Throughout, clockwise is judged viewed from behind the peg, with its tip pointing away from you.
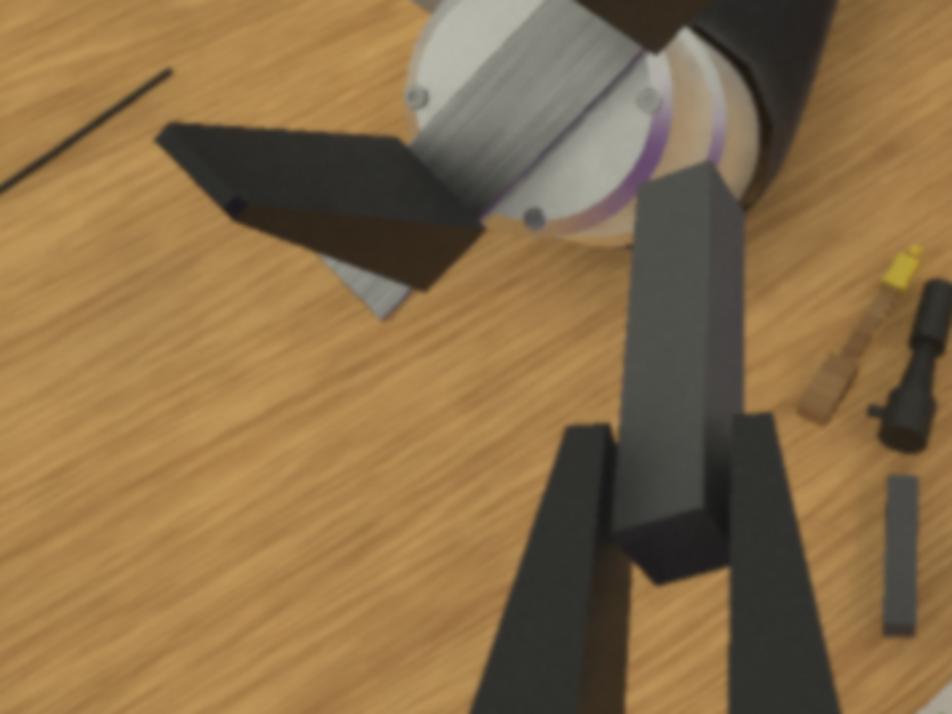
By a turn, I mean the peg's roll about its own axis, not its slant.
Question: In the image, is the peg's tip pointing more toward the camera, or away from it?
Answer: Away
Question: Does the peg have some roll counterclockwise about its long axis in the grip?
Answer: Yes
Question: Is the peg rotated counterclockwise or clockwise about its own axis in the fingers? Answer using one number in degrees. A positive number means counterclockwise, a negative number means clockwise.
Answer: 19.3
